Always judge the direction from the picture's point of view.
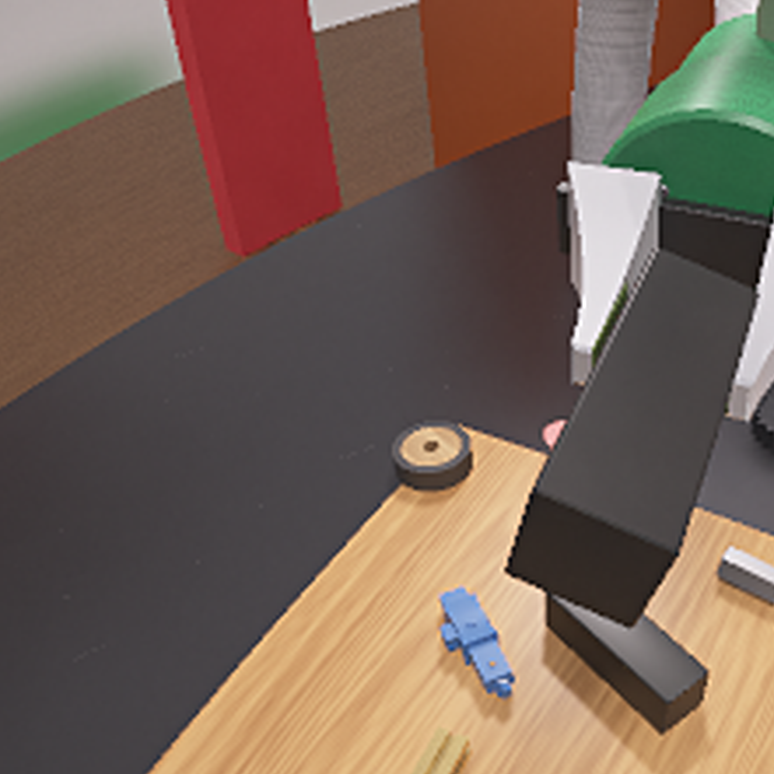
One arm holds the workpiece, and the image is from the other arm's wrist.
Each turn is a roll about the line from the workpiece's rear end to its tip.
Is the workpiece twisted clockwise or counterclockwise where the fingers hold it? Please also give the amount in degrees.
15° clockwise
